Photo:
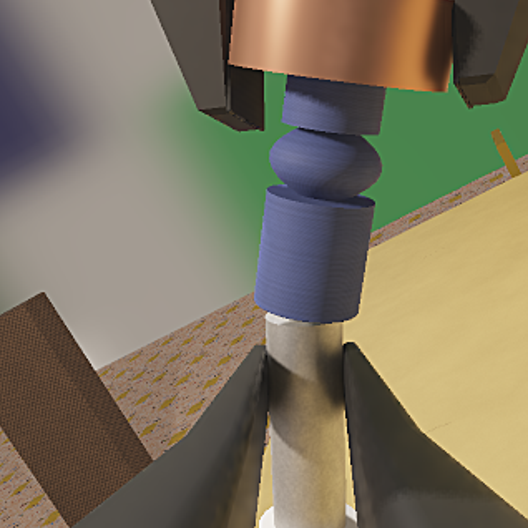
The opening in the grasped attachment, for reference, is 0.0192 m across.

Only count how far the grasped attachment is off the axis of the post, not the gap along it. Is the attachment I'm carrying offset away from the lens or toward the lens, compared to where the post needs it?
It's offset toward the lens.
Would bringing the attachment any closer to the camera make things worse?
Yes
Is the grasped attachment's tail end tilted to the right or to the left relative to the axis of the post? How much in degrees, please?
Right, 9 degrees
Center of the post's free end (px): (303, 315)
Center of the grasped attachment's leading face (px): (306, 305)
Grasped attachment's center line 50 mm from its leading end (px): (338, 70)
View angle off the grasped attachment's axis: 72 degrees
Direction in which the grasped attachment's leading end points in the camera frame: [-0.13, 0.96, 0.26]
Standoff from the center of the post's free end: 4.9 mm
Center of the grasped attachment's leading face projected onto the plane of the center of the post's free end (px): (306, 326)
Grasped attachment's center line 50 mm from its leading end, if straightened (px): (298, 68)
